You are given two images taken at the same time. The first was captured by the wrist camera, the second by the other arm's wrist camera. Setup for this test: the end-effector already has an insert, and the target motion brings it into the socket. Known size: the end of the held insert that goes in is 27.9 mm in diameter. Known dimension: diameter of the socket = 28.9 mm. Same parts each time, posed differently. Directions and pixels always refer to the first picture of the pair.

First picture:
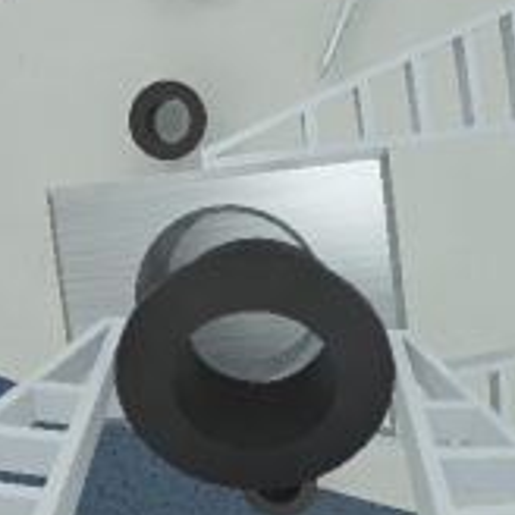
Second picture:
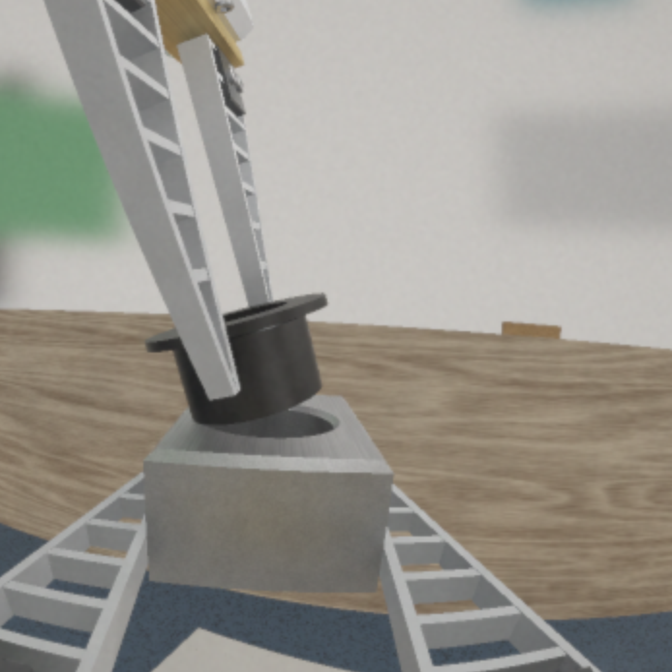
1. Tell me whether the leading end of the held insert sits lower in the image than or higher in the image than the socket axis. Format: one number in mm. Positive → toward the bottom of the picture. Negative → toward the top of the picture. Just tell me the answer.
2

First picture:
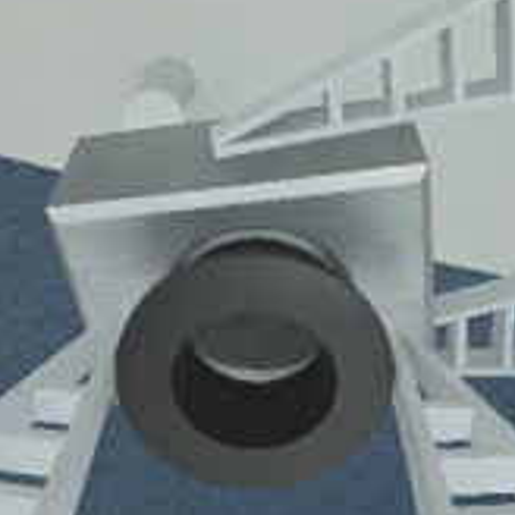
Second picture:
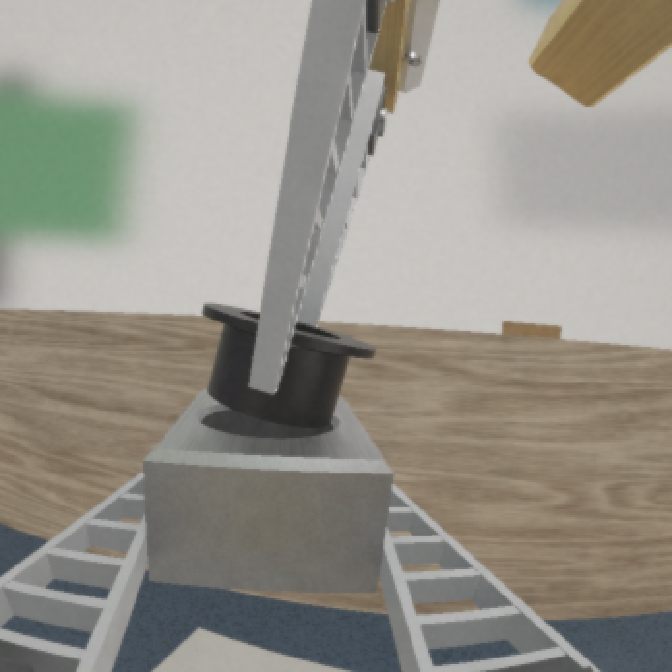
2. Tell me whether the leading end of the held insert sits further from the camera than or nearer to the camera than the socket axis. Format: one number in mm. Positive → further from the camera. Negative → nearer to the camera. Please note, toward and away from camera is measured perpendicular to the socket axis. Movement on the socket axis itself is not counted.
0

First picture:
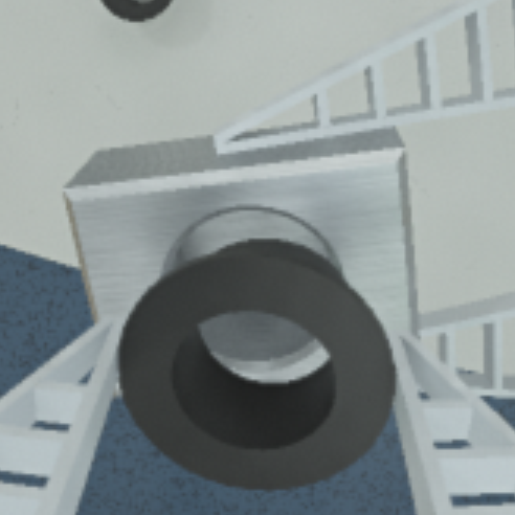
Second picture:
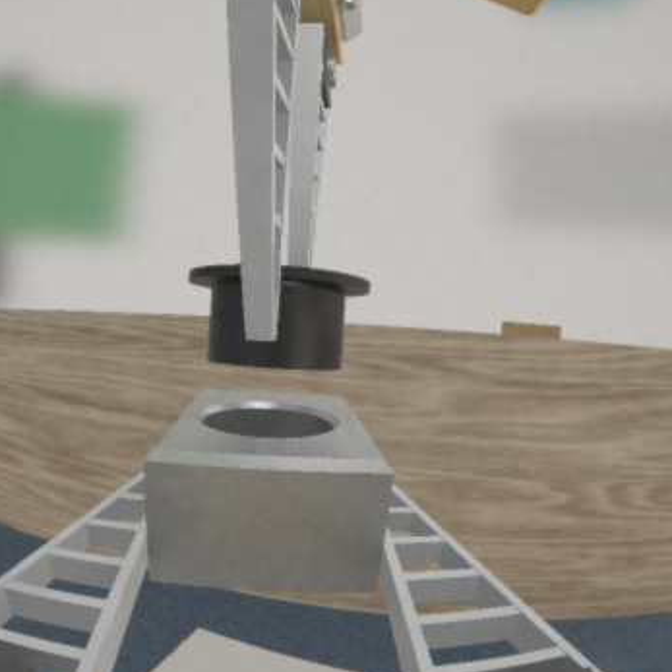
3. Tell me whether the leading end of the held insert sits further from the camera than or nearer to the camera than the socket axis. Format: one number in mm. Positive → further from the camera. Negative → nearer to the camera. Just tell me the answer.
-1

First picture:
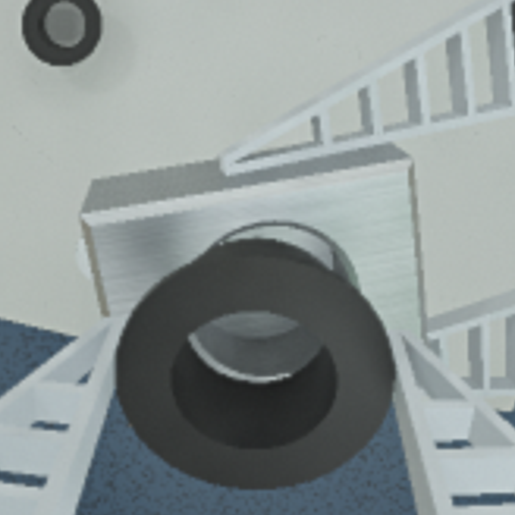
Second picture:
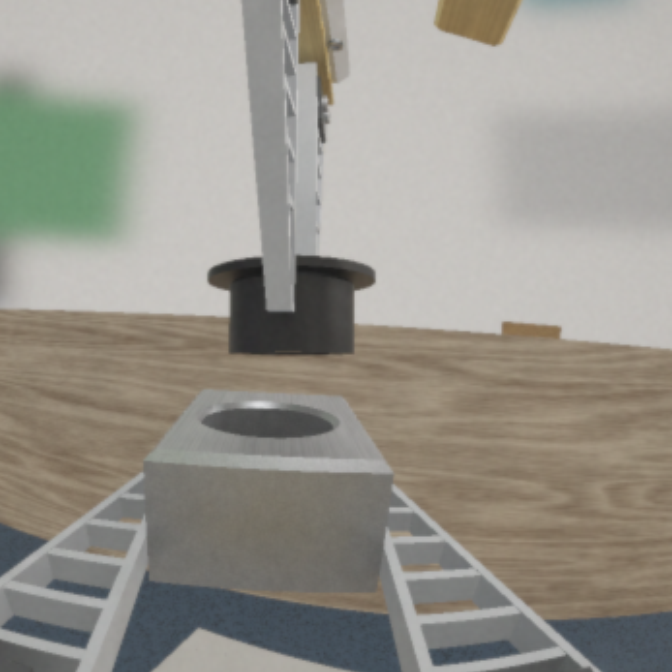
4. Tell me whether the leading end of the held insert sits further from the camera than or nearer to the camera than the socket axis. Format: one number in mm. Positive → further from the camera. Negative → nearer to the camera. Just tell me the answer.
-5

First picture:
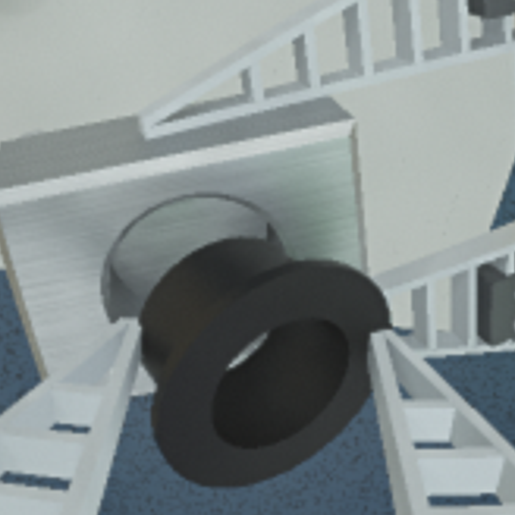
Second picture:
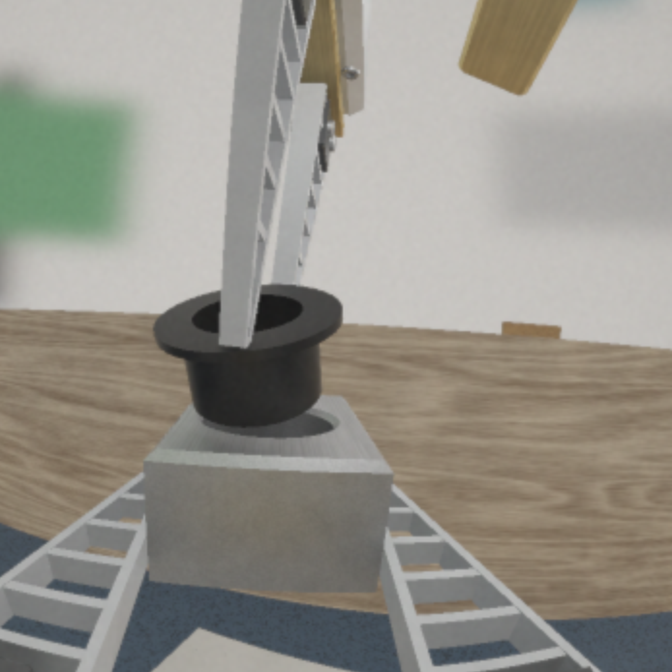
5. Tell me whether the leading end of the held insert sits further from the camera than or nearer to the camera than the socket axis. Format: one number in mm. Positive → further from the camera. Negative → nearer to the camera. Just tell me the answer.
3
